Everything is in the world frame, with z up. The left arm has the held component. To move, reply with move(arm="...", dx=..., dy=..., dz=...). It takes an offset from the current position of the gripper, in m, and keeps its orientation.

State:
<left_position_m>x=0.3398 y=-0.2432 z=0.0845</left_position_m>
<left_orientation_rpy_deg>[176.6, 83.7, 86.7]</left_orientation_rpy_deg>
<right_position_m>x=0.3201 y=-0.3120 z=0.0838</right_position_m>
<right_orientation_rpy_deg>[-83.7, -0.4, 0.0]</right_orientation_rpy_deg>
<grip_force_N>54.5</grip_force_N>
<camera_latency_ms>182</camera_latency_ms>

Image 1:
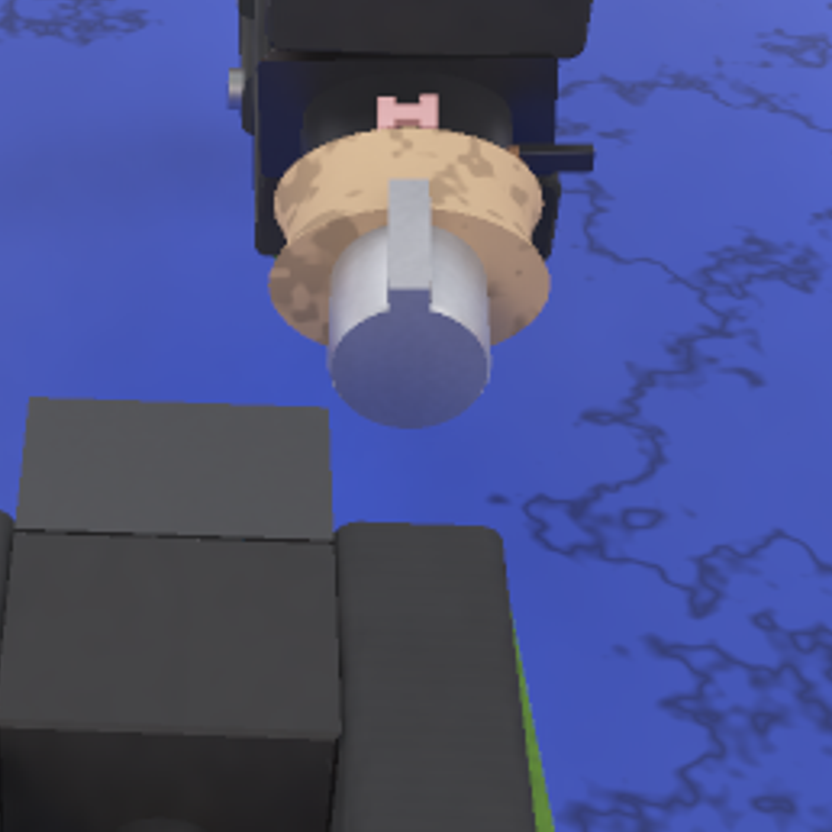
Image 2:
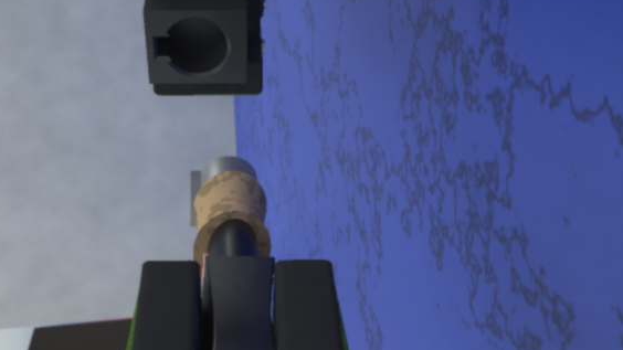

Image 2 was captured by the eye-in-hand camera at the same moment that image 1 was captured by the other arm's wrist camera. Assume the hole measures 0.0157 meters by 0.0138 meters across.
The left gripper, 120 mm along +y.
move(arm="left", dx=0.0000, dy=0.1200, dz=0.0000)
